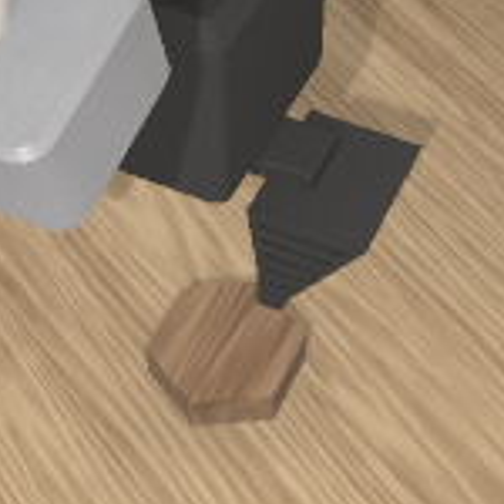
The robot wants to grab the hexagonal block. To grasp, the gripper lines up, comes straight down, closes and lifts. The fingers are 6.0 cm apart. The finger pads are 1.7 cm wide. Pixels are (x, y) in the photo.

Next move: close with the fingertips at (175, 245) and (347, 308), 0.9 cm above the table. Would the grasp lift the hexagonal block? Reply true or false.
false
